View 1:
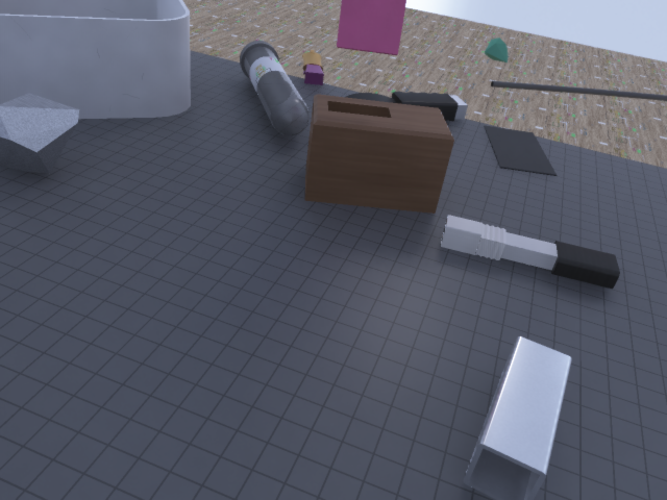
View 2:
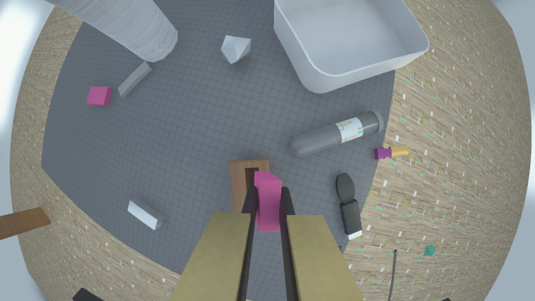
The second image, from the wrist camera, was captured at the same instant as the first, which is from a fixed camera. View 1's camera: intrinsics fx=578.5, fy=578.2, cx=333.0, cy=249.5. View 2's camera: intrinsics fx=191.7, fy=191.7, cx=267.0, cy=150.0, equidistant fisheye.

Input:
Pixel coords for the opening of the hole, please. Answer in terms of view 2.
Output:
(252,183)

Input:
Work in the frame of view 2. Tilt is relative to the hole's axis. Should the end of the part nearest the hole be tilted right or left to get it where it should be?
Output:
right

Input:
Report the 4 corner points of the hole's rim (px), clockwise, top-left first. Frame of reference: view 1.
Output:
(327,100), (388,107), (391,117), (328,110)

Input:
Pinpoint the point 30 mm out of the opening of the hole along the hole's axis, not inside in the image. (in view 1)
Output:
(368,52)

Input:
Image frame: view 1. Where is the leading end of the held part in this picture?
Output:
(366,50)

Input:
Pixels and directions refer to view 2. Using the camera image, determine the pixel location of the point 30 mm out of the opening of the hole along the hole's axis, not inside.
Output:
(249,189)

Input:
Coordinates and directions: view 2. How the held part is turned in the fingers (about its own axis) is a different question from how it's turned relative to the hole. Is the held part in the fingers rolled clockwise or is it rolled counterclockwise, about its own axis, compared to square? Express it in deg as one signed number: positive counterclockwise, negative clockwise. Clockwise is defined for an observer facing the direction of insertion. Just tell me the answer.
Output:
1

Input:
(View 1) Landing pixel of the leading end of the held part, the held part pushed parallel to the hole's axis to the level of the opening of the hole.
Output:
(358,102)

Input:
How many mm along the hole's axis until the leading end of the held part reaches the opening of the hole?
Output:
28.3 mm

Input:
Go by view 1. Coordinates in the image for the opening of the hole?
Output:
(359,109)

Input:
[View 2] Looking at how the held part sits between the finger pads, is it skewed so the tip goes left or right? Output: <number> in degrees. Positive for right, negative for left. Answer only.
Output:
-6

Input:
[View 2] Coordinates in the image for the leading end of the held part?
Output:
(261,188)

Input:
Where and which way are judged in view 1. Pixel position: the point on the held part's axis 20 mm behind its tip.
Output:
(372,8)

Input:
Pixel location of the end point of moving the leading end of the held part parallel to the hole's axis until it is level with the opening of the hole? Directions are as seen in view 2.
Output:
(262,183)

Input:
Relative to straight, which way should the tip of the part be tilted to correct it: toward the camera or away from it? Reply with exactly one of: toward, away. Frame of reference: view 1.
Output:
away

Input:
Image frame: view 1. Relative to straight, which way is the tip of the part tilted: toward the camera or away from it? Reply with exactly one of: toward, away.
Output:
toward
